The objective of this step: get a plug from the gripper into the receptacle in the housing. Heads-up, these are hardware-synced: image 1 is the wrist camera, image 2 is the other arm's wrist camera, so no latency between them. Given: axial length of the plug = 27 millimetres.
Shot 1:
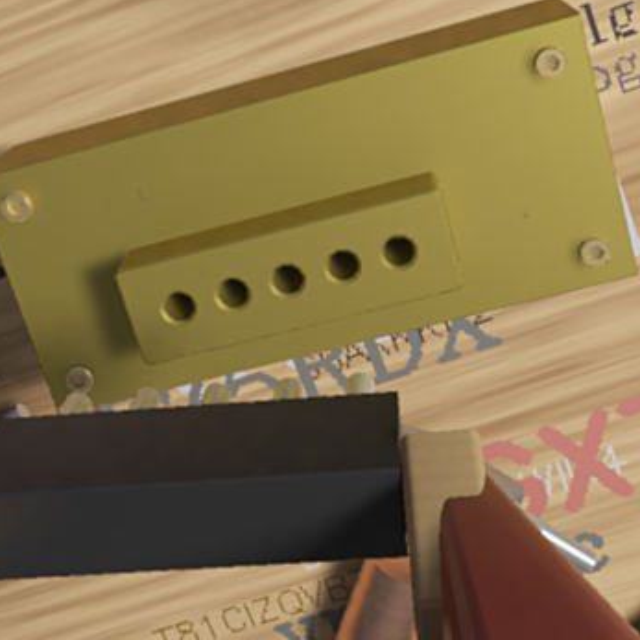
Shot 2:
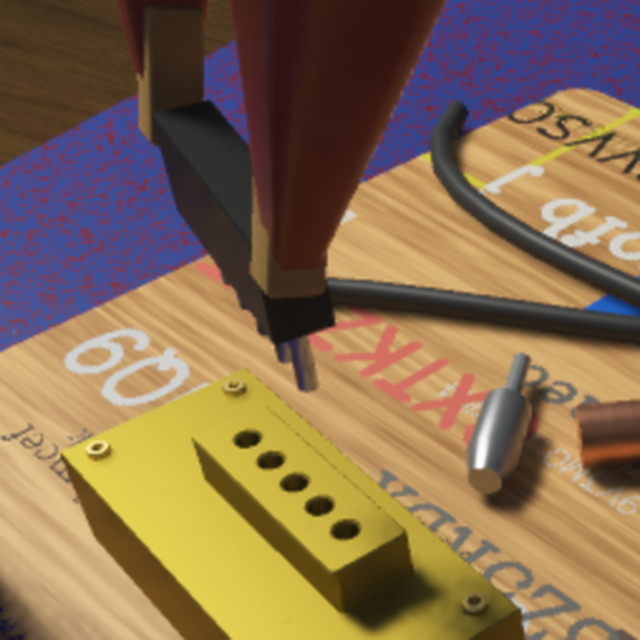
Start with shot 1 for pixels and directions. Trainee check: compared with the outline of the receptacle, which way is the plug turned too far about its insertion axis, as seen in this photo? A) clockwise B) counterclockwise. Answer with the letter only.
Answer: A

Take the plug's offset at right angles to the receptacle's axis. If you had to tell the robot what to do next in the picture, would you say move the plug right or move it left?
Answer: I'd say move it right.

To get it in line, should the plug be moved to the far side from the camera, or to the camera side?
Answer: To the camera side, 2 mm.

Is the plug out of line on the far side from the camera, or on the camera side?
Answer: On the far side from the camera, 2 mm.

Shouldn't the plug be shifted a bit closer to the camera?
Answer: Yes
